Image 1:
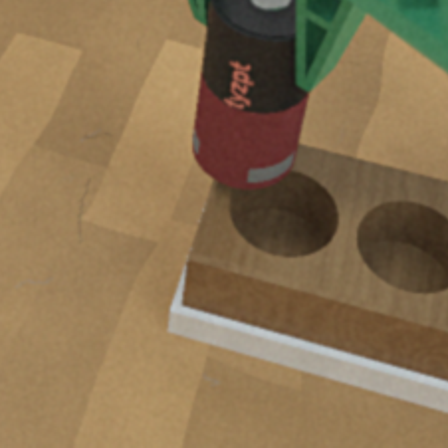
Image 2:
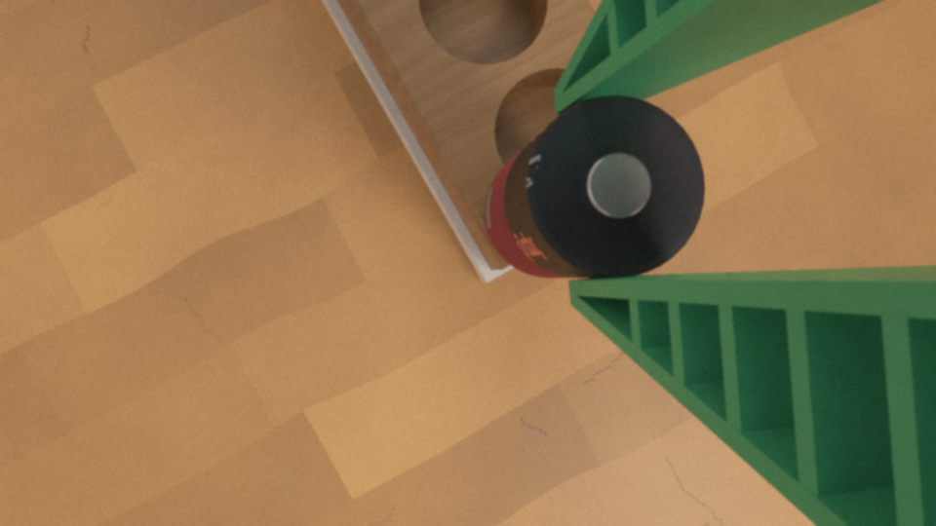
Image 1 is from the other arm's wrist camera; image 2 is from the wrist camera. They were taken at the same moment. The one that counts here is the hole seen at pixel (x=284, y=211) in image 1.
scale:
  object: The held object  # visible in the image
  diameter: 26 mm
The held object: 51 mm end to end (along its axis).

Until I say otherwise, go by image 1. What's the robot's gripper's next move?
Shift the held object 12.6 mm right and 12.2 mm towards the camera. Then guide it straight in.
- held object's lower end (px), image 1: (243, 148)
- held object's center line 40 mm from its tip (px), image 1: (263, 32)
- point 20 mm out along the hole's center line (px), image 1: (295, 157)
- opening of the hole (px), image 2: (558, 132)
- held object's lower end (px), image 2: (548, 213)
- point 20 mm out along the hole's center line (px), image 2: (580, 114)
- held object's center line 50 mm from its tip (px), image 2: (617, 186)
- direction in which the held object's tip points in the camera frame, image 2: [-0.10, 0.02, 0.99]
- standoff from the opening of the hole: 5.5 mm
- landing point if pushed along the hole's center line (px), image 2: (543, 215)
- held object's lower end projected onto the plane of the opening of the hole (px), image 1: (241, 163)
